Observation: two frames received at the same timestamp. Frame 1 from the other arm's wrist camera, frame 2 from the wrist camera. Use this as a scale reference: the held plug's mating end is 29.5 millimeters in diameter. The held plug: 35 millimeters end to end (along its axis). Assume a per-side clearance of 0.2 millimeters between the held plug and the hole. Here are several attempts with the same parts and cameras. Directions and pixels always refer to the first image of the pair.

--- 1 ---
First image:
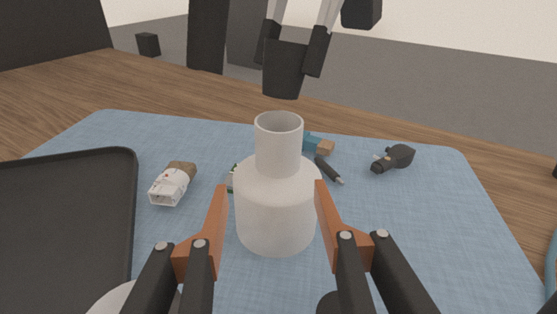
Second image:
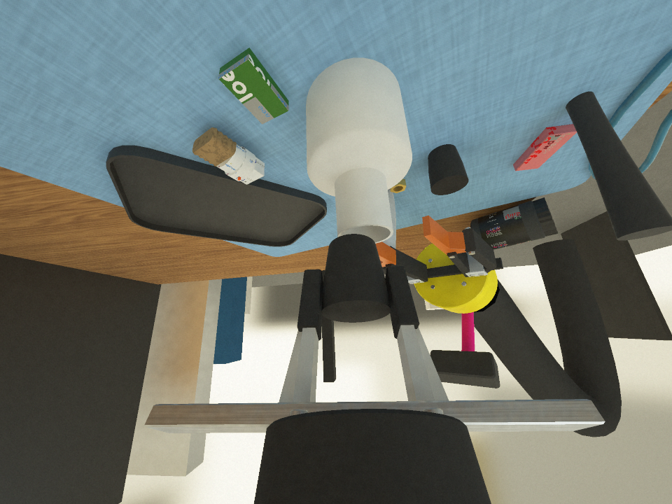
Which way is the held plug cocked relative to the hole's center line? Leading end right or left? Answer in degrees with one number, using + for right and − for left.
-7
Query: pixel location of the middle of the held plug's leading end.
(280, 95)
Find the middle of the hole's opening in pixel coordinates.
(279, 121)
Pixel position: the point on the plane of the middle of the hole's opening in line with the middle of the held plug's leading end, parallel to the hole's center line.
(279, 110)
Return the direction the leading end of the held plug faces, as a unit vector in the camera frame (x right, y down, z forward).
[-0.15, 0.92, 0.37]

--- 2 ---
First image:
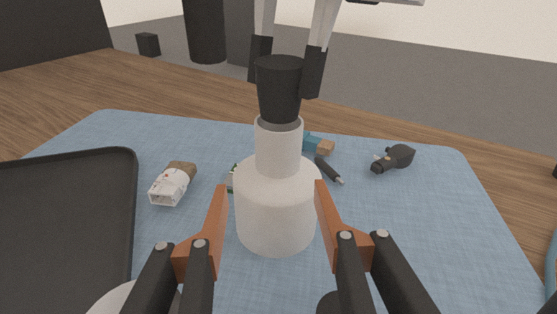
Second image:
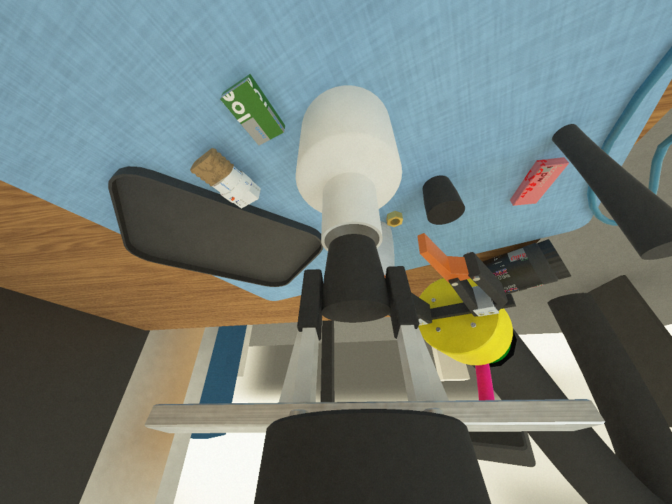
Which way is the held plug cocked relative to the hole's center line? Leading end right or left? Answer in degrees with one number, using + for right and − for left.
0
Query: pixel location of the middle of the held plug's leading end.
(279, 115)
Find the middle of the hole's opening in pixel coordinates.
(279, 121)
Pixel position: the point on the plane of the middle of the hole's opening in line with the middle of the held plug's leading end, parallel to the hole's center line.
(279, 121)
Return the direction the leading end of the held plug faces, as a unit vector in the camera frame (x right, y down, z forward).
[-0.03, 0.82, 0.57]

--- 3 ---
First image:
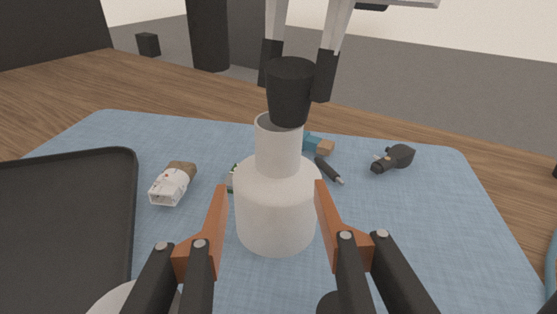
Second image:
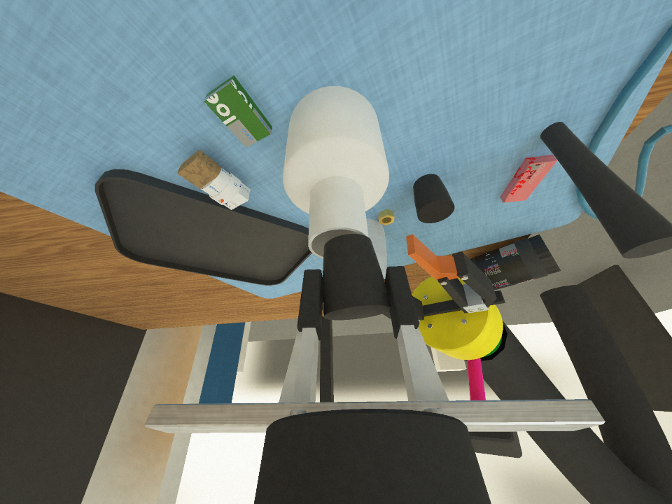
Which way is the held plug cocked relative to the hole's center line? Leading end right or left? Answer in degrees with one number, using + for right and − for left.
0
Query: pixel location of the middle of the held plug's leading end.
(288, 117)
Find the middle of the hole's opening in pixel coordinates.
(279, 121)
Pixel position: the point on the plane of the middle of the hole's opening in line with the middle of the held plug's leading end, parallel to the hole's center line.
(288, 121)
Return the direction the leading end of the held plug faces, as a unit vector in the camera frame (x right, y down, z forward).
[-0.02, 0.74, 0.67]

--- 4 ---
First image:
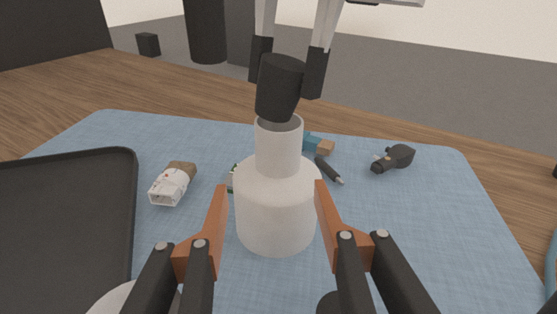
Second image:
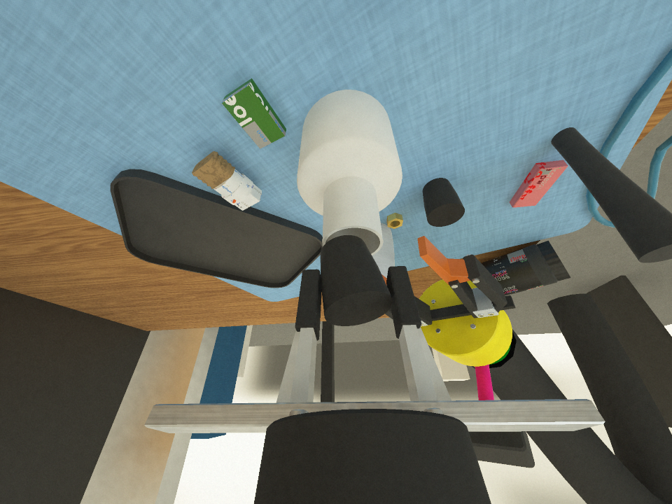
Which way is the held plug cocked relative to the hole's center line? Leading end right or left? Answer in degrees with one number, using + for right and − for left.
-13
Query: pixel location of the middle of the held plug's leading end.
(272, 113)
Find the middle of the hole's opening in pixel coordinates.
(279, 121)
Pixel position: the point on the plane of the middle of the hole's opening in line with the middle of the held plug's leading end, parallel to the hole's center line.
(272, 118)
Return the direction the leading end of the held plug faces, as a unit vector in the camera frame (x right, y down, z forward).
[-0.25, 0.80, 0.55]

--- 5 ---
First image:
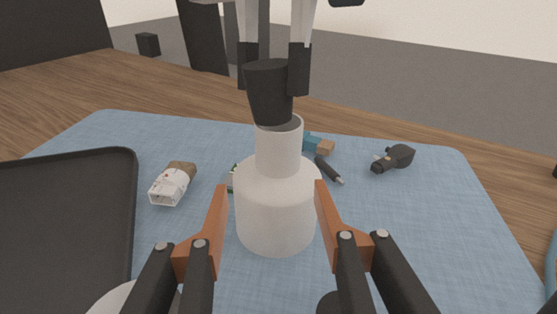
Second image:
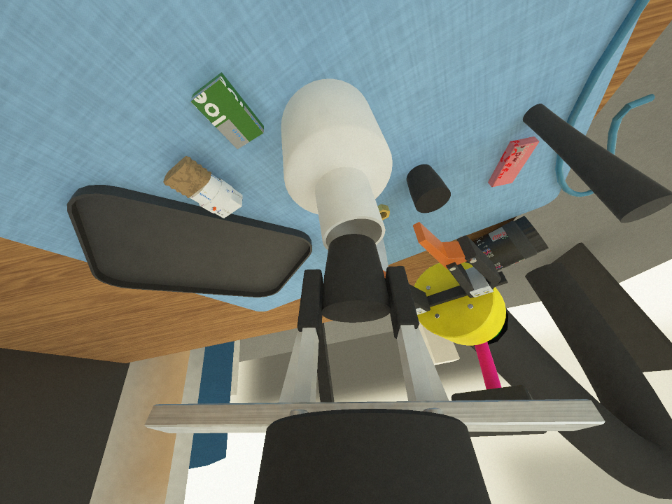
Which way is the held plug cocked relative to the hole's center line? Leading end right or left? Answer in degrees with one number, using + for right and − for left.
7
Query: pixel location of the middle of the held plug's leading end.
(273, 118)
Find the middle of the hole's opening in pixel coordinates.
(279, 121)
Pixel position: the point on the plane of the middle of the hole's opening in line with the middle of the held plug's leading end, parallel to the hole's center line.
(273, 122)
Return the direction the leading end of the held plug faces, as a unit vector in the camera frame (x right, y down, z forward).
[0.09, 0.87, 0.49]
